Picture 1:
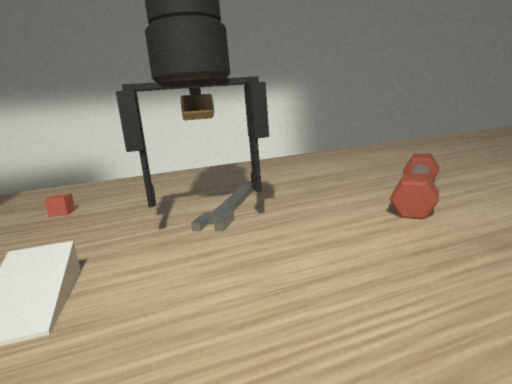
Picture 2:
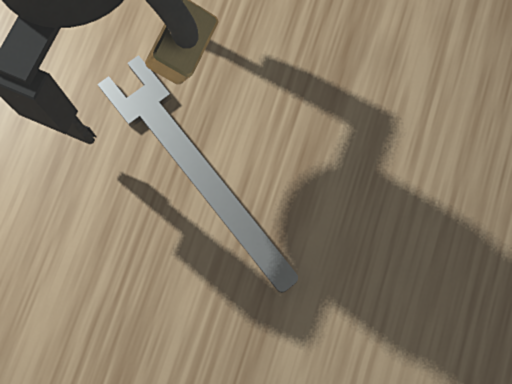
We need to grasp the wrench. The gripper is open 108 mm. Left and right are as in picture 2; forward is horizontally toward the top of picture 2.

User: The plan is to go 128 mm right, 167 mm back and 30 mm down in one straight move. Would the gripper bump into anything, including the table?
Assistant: No.
